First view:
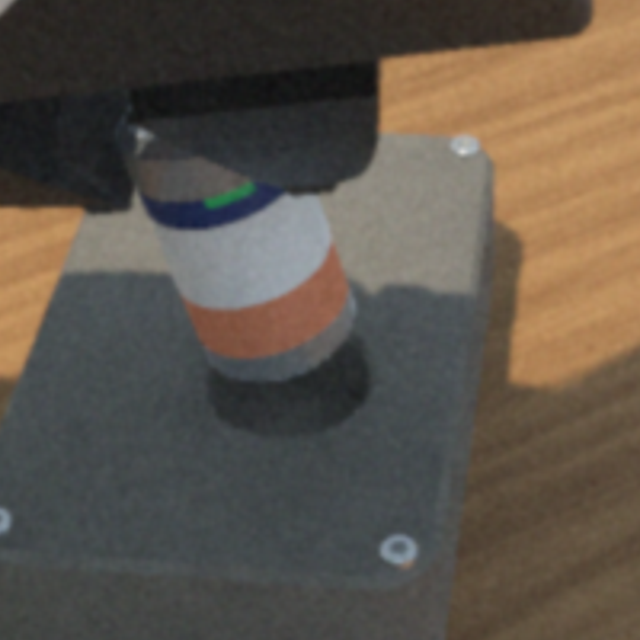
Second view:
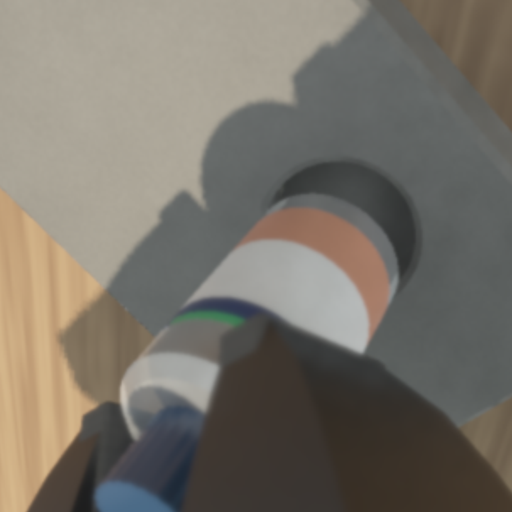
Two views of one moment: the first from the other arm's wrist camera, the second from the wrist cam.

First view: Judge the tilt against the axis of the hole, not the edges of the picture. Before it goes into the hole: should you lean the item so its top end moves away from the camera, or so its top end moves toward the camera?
toward
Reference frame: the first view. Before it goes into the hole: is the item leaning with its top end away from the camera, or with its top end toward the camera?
away
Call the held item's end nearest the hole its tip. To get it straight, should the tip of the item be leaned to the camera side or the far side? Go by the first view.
Lean it 4° to the far side.
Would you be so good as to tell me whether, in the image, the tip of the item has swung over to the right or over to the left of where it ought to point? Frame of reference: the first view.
It has swung 13° over to the right.
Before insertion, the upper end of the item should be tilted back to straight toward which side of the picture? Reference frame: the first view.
Right
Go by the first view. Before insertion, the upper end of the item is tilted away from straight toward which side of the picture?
Left
